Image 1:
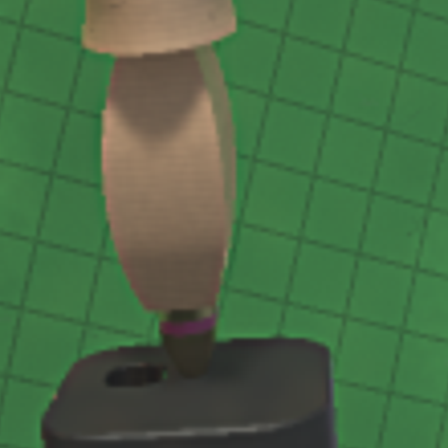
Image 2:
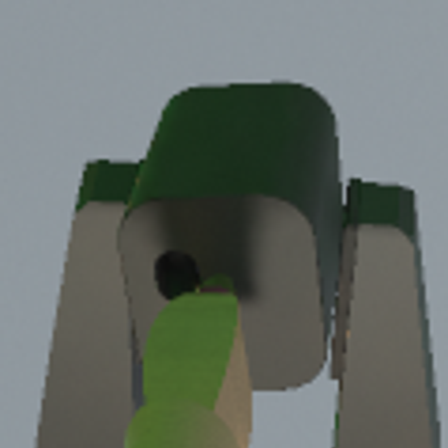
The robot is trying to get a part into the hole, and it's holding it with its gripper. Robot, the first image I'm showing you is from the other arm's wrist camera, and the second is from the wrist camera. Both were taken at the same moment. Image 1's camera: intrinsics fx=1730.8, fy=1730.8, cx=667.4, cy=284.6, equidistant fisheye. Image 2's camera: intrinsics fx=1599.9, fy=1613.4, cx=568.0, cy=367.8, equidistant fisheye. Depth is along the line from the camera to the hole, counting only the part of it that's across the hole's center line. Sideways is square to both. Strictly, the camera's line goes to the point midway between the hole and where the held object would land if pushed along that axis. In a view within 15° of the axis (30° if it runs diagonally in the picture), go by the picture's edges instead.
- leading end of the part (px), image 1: (194, 371)
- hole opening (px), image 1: (135, 375)
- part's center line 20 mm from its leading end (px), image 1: (169, 134)
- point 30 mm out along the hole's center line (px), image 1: (107, 11)
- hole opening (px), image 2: (177, 277)
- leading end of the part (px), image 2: (222, 284)
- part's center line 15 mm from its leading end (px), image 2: (202, 373)
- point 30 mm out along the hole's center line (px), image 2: (131, 444)
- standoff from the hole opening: 0.3 mm
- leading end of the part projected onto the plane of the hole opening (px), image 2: (222, 283)
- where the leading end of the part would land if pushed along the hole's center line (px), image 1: (194, 374)
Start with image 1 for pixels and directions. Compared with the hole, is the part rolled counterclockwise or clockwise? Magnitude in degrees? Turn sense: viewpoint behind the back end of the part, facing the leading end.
0.0°
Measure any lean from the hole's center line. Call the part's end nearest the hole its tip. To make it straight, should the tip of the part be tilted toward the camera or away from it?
The tip should be tilted 5.3° toward the camera.
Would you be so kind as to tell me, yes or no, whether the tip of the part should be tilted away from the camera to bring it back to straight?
No
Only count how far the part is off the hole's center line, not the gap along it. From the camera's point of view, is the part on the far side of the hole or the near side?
The near side
